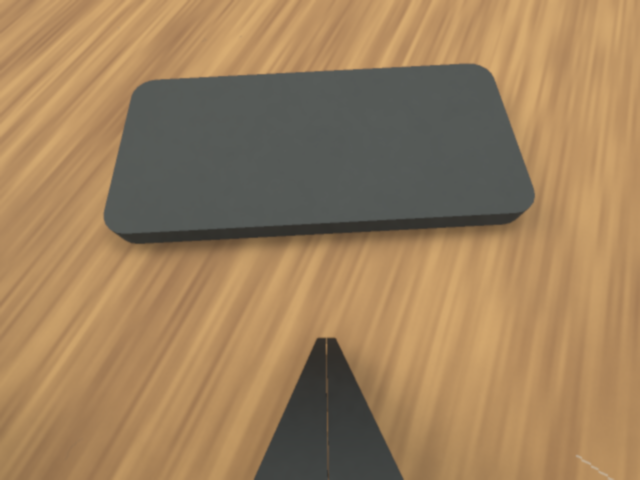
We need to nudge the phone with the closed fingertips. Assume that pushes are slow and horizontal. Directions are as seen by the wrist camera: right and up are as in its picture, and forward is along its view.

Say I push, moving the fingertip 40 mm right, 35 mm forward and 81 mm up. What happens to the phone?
It slides, and turns counterclockwise by about 30° (seen from above).

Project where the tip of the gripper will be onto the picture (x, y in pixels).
(421, 120)

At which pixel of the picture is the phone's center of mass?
(316, 146)

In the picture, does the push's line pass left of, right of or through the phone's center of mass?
Right of it

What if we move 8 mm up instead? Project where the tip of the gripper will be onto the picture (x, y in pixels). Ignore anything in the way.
(326, 318)
